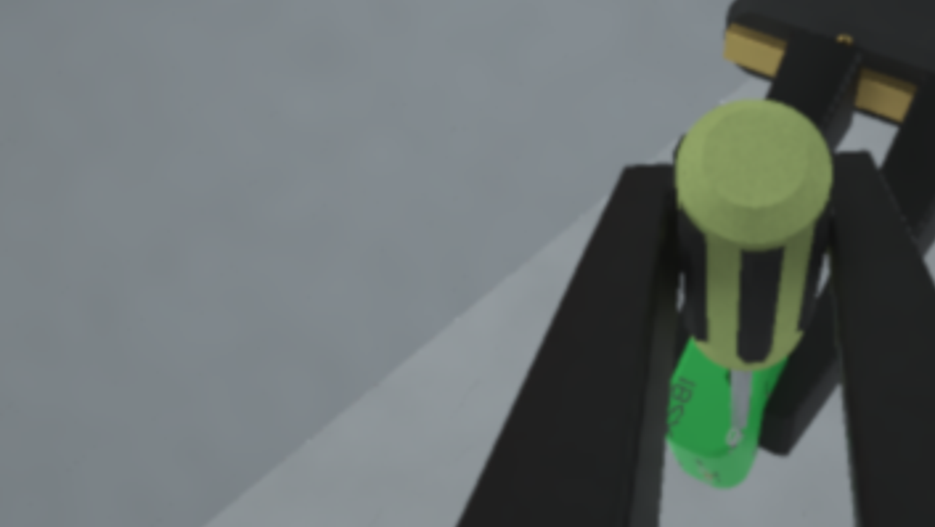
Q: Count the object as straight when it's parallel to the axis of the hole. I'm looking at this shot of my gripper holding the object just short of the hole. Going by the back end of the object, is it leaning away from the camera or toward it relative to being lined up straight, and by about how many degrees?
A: Toward the camera, 2°

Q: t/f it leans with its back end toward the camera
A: true

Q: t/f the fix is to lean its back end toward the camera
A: false

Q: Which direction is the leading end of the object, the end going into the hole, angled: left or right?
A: left

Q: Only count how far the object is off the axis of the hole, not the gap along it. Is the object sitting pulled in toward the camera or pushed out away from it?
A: Pulled in toward the camera, 9.2 mm.

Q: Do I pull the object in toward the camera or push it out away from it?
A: Push it out away from the camera, 9.2 mm.

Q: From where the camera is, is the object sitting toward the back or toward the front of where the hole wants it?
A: front
